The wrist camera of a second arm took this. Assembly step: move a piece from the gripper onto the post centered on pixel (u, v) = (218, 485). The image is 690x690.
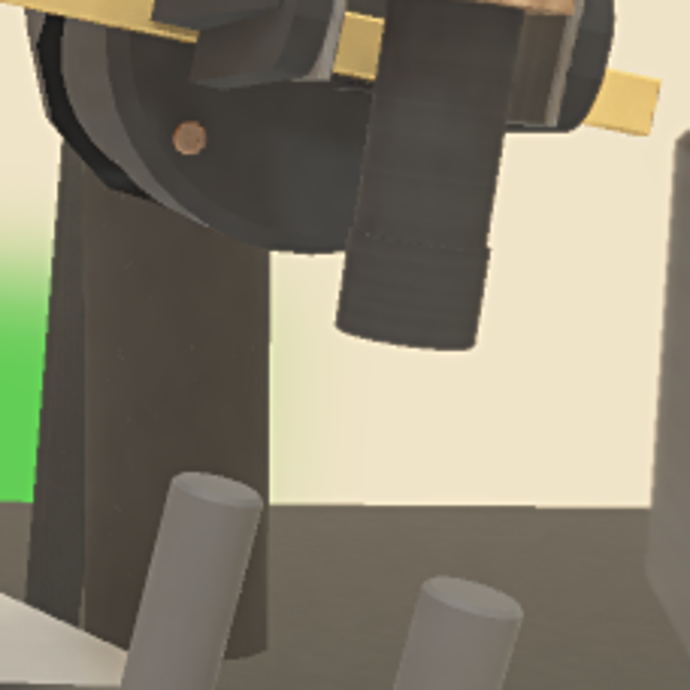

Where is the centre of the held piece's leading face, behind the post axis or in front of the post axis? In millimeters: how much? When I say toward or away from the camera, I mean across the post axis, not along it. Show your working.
Leading end at [404, 337], post at [218, 485]
Gap along the axis ≈ 27.3 mm
Pushed straight on, it lands at [345, 552]
Its miss has a component of 31.1 px toward the viewer
Scale that way ≈ 1.85 px/mm
Offset = 31.1 / 1.85 = 16.8 mm
Final answer: in front, 16.8 mm
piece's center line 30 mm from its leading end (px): [443, 85]
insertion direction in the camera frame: [-0.23, 0.95, 0.20]
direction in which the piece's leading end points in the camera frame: [-0.13, 0.98, 0.18]
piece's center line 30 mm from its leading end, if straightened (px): [471, 90]
